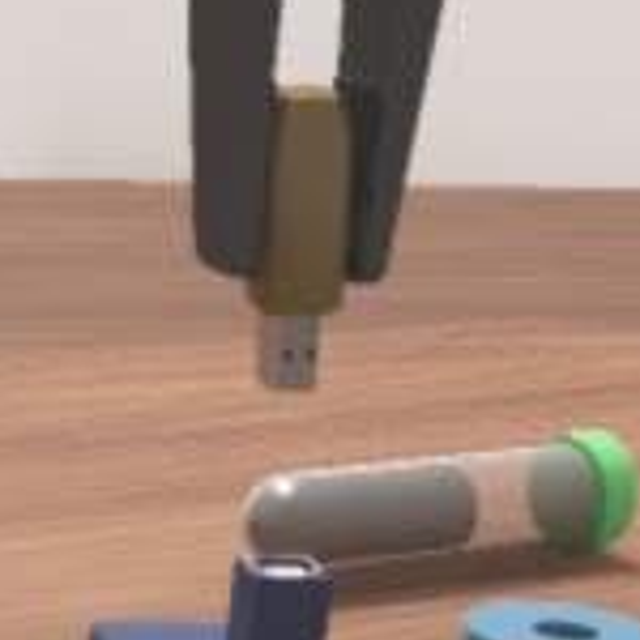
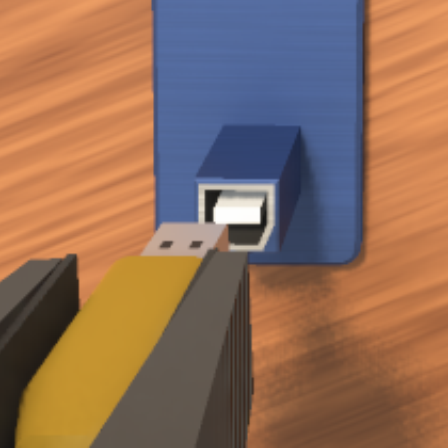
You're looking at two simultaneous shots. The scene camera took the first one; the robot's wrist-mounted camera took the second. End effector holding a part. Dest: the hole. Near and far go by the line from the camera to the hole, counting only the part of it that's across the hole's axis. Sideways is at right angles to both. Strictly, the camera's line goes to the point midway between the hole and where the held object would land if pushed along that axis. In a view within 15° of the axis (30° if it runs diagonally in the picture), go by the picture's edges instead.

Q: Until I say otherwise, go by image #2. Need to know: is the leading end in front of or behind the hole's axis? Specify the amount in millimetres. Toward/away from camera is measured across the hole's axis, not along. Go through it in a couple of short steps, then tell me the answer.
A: Image #2: leading end at (197, 249), hole at (236, 217)
Image #1: leading end at (288, 385), hole at (284, 565)
Let g be the gap along the axis, d the offset away from image #2's camera, and s the offset to the right in image #2
s ≈ -2.8 mm
In image #2 it looks 5.1 mm out along the axis: 0.43 g + 0.9 d + 0.01 s = 5.1
In image #1 it looks 25.7 mm out along the axis: 0.96 g - 0.26 d - 0.02 s = 25.7
Solving: g = 25.0 mm, d = -6.3 mm
So: in front, 6.3 mm
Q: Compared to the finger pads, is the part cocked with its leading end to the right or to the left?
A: right
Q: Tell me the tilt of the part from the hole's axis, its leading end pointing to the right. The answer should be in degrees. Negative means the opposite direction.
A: +3
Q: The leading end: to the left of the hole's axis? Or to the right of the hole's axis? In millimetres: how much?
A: left, 2.8 mm
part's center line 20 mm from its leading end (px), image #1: (296, 249)
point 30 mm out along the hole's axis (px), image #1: (307, 362)
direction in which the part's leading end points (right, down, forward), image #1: [-0.05, 0.90, 0.43]
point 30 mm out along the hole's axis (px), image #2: (189, 322)
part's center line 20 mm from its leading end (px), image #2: (143, 340)
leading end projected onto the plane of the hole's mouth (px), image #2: (235, 171)
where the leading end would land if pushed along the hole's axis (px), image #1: (270, 552)
